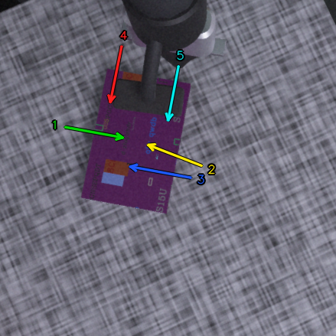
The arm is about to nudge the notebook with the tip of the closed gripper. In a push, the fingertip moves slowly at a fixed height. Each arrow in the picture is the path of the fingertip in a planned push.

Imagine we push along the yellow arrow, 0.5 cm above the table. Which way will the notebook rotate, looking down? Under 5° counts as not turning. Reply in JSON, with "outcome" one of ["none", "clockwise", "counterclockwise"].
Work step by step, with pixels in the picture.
The push goes from [201, 165] to [148, 144].
In the picture, it goes mostly left.
The center of mass is at [136, 141].
The push's line passes through the center of mass.
Pushing left, through the center of mass, slides it with almost no turn.
Answer: {"outcome": "none"}
